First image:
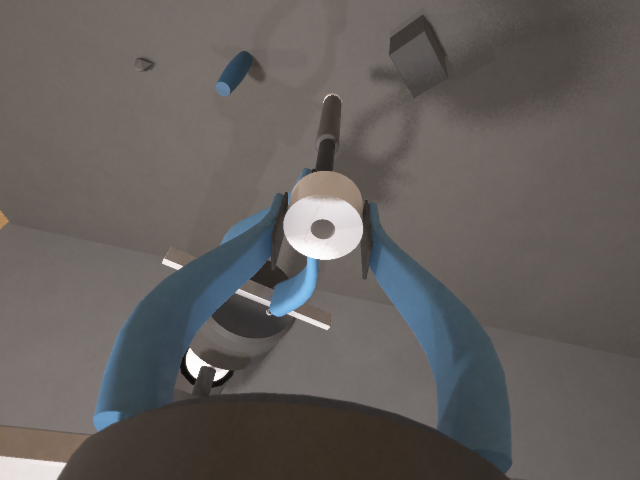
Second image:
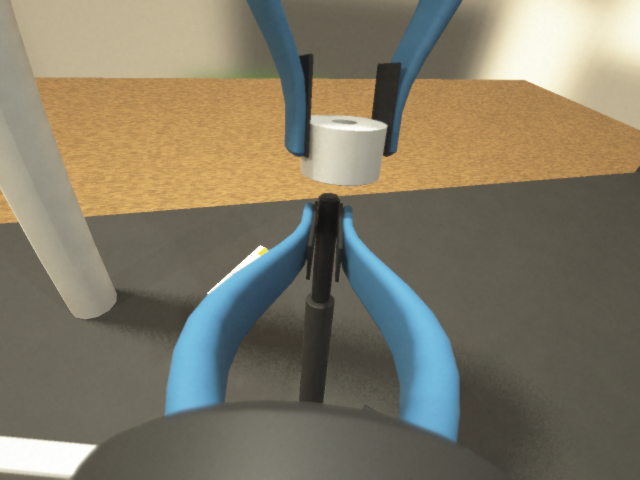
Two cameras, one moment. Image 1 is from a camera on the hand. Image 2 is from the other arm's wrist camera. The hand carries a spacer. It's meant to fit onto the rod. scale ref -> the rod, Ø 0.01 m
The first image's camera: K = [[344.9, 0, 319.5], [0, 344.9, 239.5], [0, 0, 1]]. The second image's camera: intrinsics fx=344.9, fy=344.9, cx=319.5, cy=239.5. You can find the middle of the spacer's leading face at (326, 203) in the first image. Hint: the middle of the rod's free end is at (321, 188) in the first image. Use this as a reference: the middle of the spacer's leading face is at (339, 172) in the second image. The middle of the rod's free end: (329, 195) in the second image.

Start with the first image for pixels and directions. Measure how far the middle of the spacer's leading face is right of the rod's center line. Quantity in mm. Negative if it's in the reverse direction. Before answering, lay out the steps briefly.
Leading end at (326, 203), rod at (321, 188)
Gap along the axis ≈ 11.0 mm
Pushed straight on, it lands at (327, 192)
Its miss has a component of 5.9 px right
Scale that way ≈ 1.97 px/mm
Offset = 5.9 / 1.97 = 3.0 mm
=> 3.0
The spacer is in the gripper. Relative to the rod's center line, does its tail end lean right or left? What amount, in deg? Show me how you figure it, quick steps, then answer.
Leading end at (326, 203)
20 mm back along its center line: (323, 227)
If it were straight, that would be at (323, 226)
The difference has a component of 0.7 px left
At about 2.29 px/mm, that's 0.7 / 2.29 = 0.3 mm
Its tail end leans asin(0.3 / 20) = 1° that way, so its leading end points right
=> left, 1 degree
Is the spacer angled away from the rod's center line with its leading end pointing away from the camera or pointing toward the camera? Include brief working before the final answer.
Leading end at (326, 203)
20 mm back along its center line: (323, 227)
If it were straight, that would be at (323, 226)
The difference has a component of 1.0 px away from the camera
At about 1.89 px/mm, that's 1.0 / 1.89 = 0.5 mm
Its tail end leans asin(0.5 / 20) = 1° that way, so its leading end points toward the camera
=> toward
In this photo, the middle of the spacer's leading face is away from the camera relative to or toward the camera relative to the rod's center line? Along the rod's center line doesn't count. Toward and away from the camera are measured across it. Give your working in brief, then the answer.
The first image: leading end at (326, 203), rod at (321, 188)
The second image: leading end at (339, 172), rod at (329, 195)
Let g be the gap along the axis, d the offset away from the first image's camera, and s the offset to the right in the first image
s ≈ 3.0 mm
In the first image it looks 6.9 mm out along the axis: 0.47 g + 0.88 d - 0.02 s = 6.9
In the second image it looks 10.2 mm out along the axis: 0.95 g - 0.3 d + 0.12 s = 10.2
Solving: g = 11.0 mm, d = 2.0 mm
=> away
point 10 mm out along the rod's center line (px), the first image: (320, 197)
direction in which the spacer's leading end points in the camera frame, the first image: [0.08, -0.61, 0.79]
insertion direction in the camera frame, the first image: [0.06, -0.59, 0.80]
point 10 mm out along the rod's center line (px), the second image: (331, 173)
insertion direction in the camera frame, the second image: [-0.07, 0.89, 0.44]
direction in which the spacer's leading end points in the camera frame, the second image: [-0.07, 0.88, 0.47]
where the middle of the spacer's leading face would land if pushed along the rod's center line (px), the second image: (337, 196)
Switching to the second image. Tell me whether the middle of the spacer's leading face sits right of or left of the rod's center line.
right
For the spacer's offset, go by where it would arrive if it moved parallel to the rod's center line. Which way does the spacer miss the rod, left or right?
right
